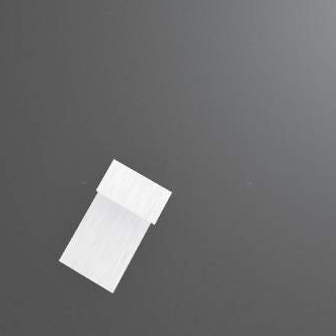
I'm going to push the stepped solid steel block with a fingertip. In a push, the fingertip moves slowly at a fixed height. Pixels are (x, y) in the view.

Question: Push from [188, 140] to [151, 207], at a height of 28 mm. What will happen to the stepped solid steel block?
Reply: It slides, and turns clockwise by about 25° (seen from above).
